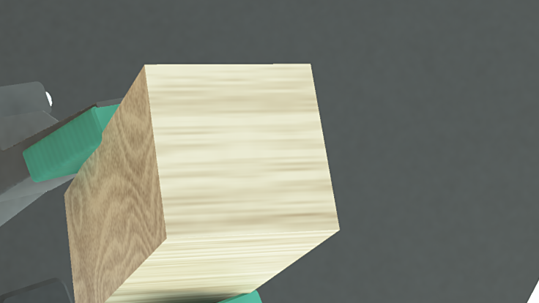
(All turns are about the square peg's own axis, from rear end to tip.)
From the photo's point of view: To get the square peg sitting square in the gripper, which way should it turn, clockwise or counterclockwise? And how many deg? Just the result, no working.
16° counterclockwise
